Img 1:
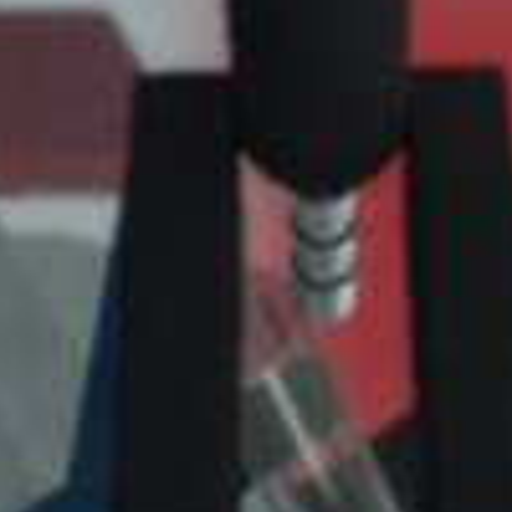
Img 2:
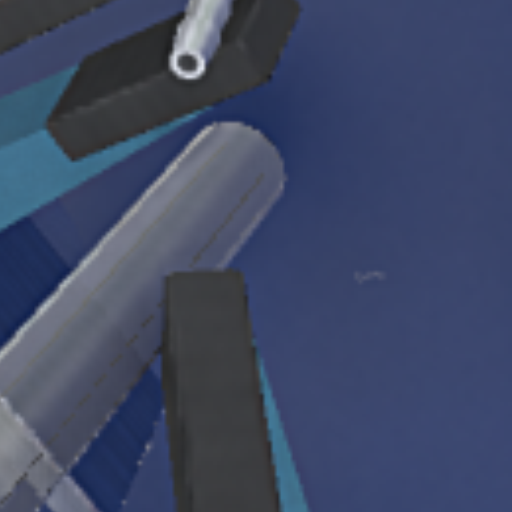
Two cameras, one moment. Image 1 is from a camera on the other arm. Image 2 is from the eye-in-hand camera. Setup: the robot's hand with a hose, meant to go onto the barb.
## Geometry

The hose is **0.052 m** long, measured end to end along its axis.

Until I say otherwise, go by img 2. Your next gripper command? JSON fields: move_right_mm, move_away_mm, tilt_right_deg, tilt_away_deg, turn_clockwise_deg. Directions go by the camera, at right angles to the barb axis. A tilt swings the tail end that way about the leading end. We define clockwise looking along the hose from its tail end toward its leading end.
{"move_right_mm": -7.1, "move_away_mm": -0.3, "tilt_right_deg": 12, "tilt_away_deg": 4, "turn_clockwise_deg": 0}
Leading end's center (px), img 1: (239, 319)
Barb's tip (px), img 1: (325, 297)
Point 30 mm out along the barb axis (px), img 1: (330, 489)
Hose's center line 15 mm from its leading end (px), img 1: (292, 426)
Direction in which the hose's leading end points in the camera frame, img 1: [-0.24, -0.69, -0.68]
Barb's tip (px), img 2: (187, 63)
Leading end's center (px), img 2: (238, 166)
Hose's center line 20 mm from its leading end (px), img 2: (141, 281)
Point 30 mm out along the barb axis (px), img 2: (105, 270)
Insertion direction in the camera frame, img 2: [0.27, -0.49, 0.83]
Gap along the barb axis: 11.5 mm
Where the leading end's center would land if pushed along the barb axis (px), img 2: (261, 93)
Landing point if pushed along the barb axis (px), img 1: (231, 236)

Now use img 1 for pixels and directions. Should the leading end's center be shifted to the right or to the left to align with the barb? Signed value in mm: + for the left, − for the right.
-5.5
